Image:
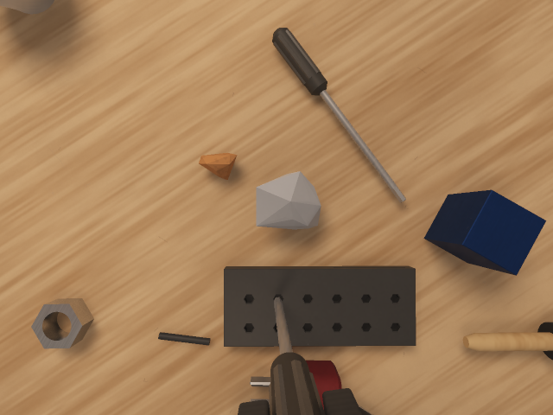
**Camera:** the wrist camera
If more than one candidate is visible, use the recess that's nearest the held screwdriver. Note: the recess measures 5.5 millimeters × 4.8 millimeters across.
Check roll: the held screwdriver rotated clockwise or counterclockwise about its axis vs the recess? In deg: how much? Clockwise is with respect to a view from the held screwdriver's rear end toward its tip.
Can't tell exactly from this view: probably between 7 degrees clockwise and 23 degrees counterclockwise. I'd look again from closer, or from another side.
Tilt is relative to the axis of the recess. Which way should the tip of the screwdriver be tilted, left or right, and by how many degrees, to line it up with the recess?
Right, 2 degrees
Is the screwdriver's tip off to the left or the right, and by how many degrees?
The left, 2°
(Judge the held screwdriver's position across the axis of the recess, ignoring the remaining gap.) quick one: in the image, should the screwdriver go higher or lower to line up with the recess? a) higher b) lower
b
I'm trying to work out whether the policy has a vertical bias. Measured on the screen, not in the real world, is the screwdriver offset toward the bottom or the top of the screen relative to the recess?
Top
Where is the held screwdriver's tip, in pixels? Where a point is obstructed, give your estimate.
(277, 300)
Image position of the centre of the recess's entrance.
(278, 299)
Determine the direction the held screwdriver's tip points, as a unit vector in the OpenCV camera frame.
[-0.04, 0.01, 1.00]
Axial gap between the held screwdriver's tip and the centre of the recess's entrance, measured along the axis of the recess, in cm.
Can't tell exactly from nearly end-on: about 0.00 to 2.10 cm. A side view would settle it.
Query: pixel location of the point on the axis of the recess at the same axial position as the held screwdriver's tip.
(278, 302)
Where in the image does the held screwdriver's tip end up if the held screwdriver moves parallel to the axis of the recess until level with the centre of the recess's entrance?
(277, 297)
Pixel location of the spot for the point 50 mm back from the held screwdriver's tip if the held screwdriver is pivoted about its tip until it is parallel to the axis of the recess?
(279, 331)
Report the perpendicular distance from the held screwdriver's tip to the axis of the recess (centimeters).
0.14 cm
